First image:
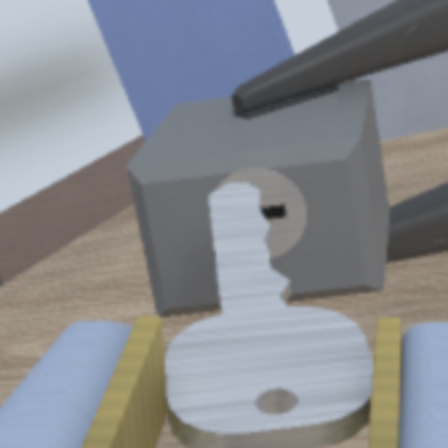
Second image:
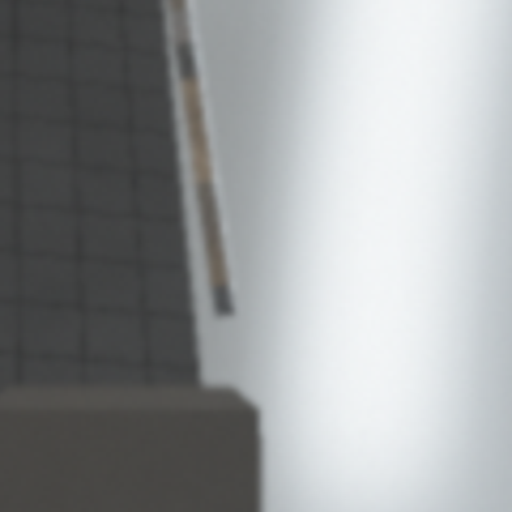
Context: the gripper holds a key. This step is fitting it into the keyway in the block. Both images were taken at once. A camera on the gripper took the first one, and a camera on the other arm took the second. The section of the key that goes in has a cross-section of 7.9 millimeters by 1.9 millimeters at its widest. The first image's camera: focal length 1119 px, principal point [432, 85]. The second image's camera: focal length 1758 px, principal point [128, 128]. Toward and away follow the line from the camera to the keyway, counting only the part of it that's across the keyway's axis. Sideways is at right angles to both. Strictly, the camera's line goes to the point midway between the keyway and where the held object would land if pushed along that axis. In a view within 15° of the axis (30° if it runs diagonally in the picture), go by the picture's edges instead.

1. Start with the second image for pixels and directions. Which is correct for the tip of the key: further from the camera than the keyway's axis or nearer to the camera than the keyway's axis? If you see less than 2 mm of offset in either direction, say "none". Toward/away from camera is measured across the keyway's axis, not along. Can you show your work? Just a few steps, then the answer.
The second image: tip at [226, 315], keyway at [154, 405]
The first image: tip at [237, 188], keyway at [258, 214]
Let g be the gap along the axis, d the offset away from the second image's camera, and s the offset to the right in the second image
s ≈ 6.9 mm
In the second image it looks 8.5 mm out along the axis: 0.99 g - 0.12 d = 8.5
In the first image it looks -3.7 mm across the axis (right is positive): -0.89 d - 0.45 s = -3.7
Solving: g = 8.7 mm, d = 0.7 mm
So: none
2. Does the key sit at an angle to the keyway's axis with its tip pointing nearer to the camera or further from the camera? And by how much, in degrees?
further, 12°
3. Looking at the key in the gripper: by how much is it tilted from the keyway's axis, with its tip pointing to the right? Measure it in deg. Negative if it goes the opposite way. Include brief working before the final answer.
Tip at [226, 315]
30 mm back along its center line: [180, 7]
If it were straight, that would be at [221, 18]
The difference has a component of 41.8 px to the left
At about 10.16 px/mm, that's 41.8 / 10.16 = 4.1 mm
Its tail end leans asin(4.1 / 30) = 8° that way, so its tip points to the right
So: 8
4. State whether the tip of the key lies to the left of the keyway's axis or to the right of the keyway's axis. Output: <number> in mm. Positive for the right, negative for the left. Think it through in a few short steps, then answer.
Tip at [226, 315], keyway at [154, 405]
Gap along the axis ≈ 8.6 mm
Pushed straight in, it lands at [227, 405]
Its miss has a component of 73.7 px to the right
Scale that way ≈ 10.62 px/mm
Offset = 73.7 / 10.62 = 6.9 mm
So: 6.9
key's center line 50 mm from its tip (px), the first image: [279, 425]
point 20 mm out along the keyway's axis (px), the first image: [235, 271]
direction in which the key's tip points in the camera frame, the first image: [-0.23, -0.35, 0.91]
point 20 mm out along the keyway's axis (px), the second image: [153, 198]
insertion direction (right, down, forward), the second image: [0.00, 0.96, -0.27]
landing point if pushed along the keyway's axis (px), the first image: [247, 168]
